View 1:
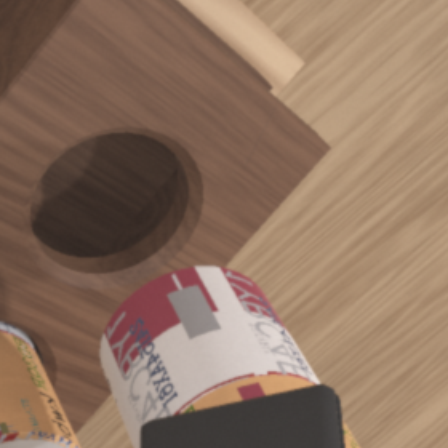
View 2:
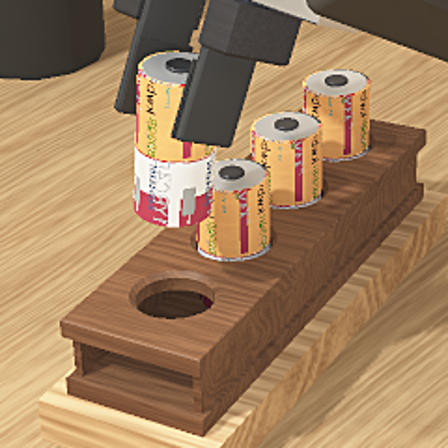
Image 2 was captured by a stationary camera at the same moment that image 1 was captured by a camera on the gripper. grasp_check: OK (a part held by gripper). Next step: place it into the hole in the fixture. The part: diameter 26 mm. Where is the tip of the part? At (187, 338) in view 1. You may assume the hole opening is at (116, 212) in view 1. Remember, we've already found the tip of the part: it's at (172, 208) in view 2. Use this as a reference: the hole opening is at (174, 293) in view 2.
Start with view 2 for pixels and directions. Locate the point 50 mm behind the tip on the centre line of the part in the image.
(179, 67)
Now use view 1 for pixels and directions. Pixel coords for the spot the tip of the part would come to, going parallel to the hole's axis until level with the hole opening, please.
(111, 216)
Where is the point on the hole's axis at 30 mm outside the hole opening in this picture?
(186, 322)
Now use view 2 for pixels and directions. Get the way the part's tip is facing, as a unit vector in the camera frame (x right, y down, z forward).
[-0.01, 0.81, 0.59]
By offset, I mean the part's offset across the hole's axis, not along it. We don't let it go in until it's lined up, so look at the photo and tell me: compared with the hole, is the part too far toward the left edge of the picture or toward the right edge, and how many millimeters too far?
Toward the right edge, 0.9 mm
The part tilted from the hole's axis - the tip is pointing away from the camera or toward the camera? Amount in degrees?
Away, 1 degree
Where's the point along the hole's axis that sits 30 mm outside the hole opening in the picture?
(170, 217)
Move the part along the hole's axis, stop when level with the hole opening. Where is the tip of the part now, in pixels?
(177, 292)
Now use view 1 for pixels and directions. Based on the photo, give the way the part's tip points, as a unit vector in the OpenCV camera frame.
[-0.41, -0.64, 0.65]
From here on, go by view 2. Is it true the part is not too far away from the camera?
No
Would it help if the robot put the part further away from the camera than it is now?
No
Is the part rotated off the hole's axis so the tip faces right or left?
Left
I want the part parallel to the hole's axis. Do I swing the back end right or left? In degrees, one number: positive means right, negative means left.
-5
